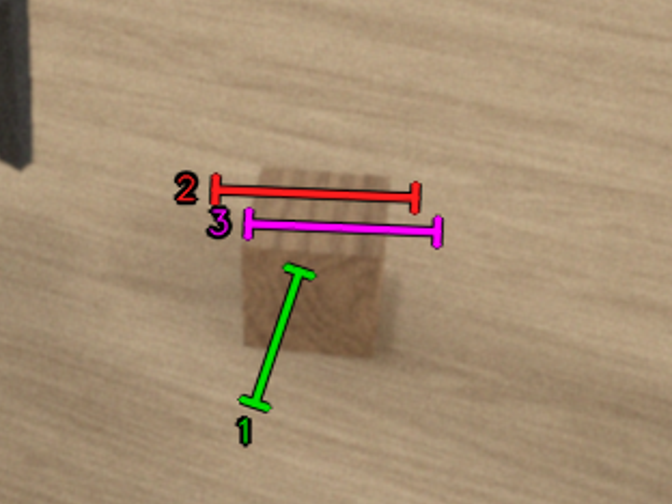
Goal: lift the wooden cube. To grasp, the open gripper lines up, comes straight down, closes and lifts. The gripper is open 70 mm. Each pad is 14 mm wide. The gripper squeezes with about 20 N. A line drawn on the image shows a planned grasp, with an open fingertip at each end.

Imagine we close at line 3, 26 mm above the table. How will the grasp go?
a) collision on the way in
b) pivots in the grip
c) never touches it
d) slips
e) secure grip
e
